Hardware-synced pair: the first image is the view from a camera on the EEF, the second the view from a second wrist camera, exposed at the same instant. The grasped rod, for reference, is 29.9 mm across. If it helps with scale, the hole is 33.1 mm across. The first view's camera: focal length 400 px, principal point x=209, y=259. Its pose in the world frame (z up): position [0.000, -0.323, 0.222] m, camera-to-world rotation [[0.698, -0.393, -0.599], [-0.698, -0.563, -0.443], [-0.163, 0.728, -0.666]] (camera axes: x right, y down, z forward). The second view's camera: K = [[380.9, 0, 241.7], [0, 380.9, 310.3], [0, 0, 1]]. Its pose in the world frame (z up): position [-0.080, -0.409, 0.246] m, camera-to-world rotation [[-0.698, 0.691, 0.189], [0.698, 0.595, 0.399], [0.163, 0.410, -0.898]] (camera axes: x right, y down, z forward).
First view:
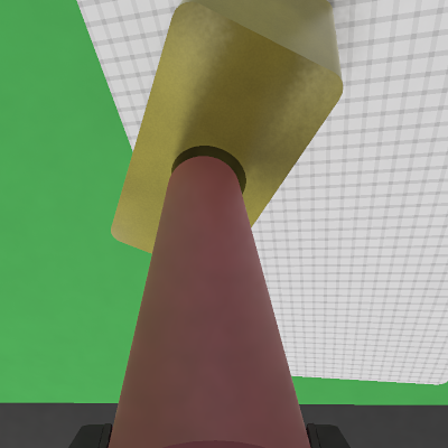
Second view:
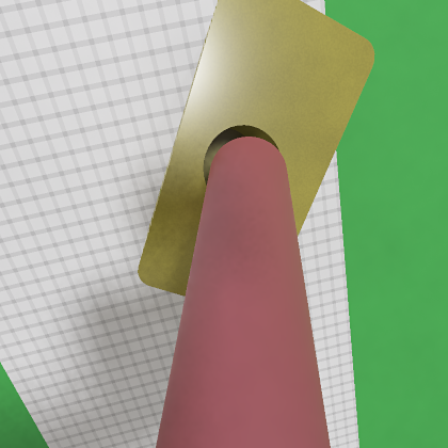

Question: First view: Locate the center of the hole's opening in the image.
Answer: x=208, y=179
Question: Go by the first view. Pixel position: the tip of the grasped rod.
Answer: x=203, y=192
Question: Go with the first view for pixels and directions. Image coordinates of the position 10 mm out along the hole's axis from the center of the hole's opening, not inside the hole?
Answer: x=204, y=193
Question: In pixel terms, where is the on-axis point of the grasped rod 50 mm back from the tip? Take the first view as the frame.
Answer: x=204, y=247
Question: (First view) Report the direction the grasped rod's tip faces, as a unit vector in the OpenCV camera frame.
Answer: [-0.02, -0.48, 0.88]
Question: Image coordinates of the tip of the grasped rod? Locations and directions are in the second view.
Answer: x=248, y=176
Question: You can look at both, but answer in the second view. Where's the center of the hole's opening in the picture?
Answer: x=243, y=169
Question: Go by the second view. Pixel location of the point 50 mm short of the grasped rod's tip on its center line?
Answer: x=247, y=251
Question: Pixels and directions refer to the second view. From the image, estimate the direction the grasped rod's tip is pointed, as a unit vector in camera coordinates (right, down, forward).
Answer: [0.02, -0.69, 0.73]
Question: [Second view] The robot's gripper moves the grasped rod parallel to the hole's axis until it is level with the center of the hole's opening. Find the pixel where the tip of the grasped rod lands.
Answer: x=243, y=174
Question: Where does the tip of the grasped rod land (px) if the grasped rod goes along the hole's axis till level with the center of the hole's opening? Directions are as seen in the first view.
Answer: x=208, y=175
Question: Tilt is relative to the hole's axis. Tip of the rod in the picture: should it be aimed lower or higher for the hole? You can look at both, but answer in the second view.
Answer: lower
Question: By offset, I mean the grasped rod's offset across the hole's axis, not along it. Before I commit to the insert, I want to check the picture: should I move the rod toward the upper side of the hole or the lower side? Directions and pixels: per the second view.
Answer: Move it toward the upper side in the picture.
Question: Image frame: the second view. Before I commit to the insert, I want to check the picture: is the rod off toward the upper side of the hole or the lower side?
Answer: It's off toward the lower side in the picture.
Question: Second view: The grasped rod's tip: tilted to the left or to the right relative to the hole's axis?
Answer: Right
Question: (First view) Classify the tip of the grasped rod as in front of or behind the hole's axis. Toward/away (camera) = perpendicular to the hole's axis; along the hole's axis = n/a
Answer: In front
